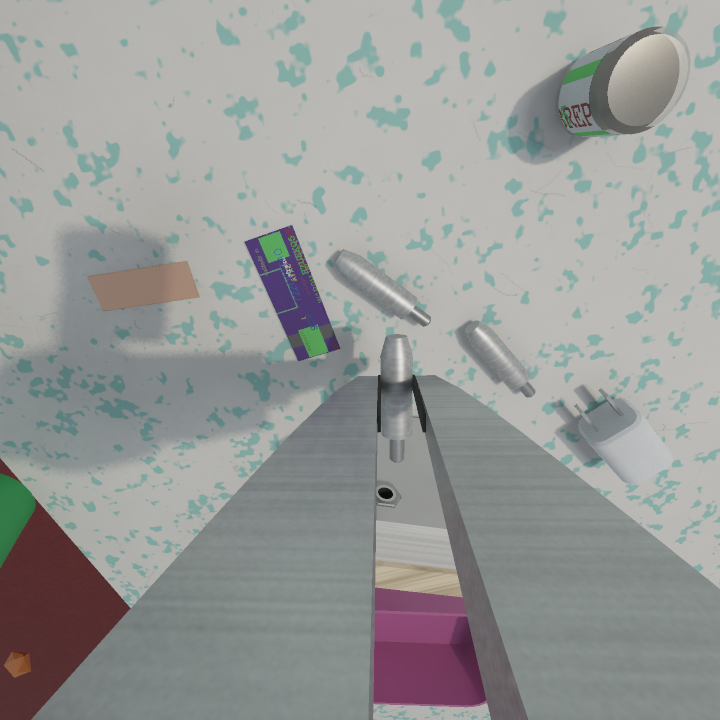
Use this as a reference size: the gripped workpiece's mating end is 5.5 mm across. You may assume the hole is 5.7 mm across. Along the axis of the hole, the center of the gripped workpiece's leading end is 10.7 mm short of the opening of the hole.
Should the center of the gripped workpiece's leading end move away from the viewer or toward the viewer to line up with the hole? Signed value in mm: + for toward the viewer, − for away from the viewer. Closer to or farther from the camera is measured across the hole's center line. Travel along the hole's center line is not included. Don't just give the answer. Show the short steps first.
Tip at [396, 460], hole at [385, 493]
Gap along the axis ≈ 10.7 mm
Pushed straight in, it lands at [390, 480]
Its miss has a component of 13.3 px away from the viewer
Scale that way ≈ 1.88 px/mm
Offset = 13.3 / 1.88 = 7.1 mm
=> 7.1
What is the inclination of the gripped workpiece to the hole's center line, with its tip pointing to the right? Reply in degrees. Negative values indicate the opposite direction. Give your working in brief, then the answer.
Tip at [396, 460]
30 mm back along its center line: [396, 384]
If it were straight, that would be at [416, 393]
The difference has a component of 21.6 px to the left
At about 2.89 px/mm, that's 21.6 / 2.89 = 7.5 mm
Its rear end leans asin(7.5 / 30) = 14° that way, so its tip points to the right
=> 14
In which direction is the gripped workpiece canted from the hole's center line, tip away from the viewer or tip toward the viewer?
toward
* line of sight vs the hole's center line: 46°
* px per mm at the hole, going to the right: 2.7
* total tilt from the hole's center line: 17°
